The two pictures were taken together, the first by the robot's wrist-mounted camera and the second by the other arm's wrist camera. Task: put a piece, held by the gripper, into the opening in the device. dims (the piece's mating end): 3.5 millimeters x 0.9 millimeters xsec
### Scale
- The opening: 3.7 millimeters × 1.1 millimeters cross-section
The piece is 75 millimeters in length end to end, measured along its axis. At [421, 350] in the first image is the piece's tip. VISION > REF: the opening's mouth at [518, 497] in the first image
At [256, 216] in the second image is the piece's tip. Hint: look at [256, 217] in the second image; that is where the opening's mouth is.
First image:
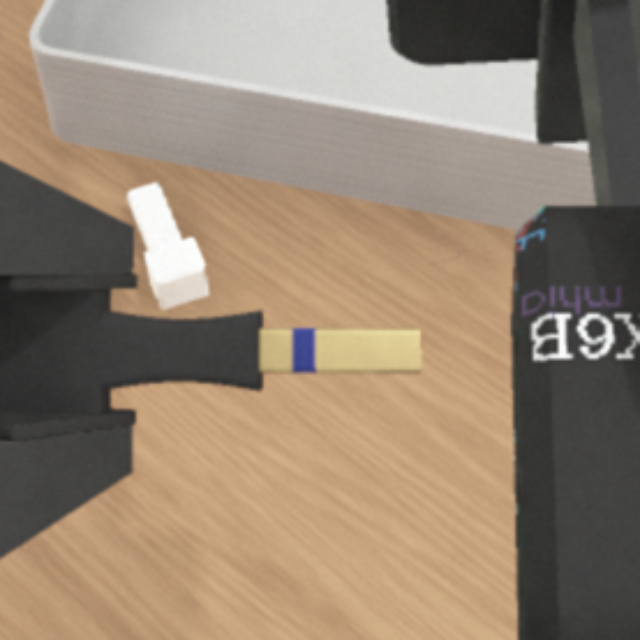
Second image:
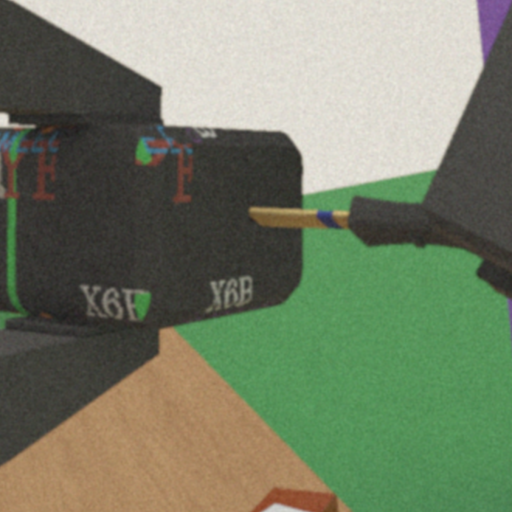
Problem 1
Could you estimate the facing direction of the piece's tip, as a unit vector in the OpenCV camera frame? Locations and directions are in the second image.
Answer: [-0.83, 0.00, 0.56]

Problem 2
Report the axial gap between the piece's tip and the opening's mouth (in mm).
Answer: 7 mm

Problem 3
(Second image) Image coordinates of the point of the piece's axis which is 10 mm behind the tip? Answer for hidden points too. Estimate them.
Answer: [338, 220]

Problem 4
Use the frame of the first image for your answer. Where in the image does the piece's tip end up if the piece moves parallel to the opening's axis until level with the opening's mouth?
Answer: [515, 351]

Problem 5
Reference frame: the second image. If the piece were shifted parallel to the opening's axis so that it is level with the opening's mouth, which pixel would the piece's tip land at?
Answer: [201, 214]

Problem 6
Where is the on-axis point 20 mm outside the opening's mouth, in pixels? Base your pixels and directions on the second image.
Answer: [409, 224]

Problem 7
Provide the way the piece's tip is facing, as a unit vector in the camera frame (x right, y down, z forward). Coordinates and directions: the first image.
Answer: [0.99, -0.01, -0.16]

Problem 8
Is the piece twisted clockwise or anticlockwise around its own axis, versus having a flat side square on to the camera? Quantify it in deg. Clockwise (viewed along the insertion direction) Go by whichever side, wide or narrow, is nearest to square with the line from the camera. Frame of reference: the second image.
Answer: clockwise, 22 deg

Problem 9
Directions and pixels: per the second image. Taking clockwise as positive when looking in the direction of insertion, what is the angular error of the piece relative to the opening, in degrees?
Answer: 25°

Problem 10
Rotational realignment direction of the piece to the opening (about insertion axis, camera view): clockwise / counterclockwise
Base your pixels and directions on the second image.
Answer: counterclockwise

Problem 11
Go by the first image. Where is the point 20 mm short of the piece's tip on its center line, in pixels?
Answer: [171, 350]

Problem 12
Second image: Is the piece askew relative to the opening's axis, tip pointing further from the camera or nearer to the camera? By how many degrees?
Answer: 0 deg

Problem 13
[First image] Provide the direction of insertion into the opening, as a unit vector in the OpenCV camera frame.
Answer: [0.99, -0.01, -0.16]

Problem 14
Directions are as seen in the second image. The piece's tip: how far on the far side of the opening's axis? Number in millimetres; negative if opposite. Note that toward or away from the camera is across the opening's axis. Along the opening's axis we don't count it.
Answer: -12

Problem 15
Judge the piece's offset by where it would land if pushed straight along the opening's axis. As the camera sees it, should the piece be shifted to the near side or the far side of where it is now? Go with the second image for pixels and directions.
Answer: the far side
